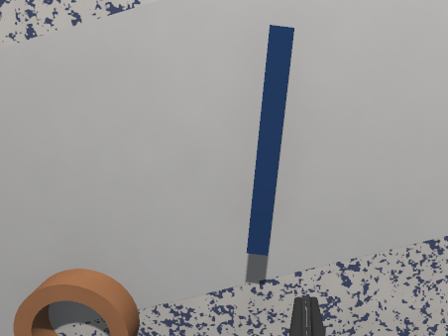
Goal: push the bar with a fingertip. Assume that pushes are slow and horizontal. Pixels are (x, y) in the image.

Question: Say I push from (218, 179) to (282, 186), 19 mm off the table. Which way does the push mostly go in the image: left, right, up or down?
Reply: right

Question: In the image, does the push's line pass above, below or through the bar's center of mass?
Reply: Below it

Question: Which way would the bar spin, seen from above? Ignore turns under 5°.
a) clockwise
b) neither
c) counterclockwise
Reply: c
